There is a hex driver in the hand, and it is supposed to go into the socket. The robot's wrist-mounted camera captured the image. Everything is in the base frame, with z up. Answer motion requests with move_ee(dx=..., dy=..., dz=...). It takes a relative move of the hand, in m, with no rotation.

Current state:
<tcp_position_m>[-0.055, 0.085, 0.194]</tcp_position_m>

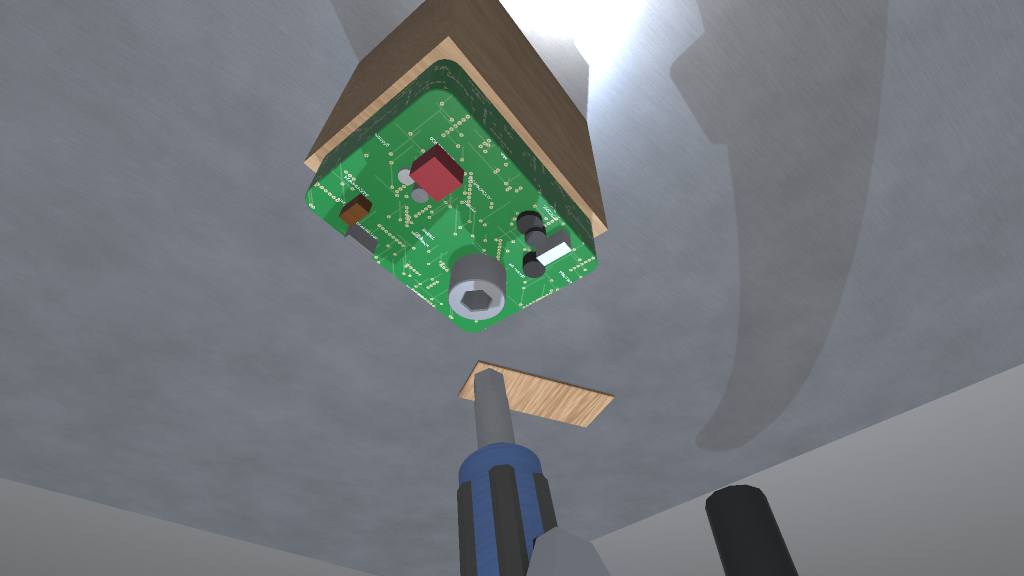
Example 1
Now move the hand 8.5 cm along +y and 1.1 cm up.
move_ee(dx=0.000, dy=0.085, dz=0.011)

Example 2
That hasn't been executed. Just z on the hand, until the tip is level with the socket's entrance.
move_ee(dx=0.000, dy=0.000, dz=-0.025)
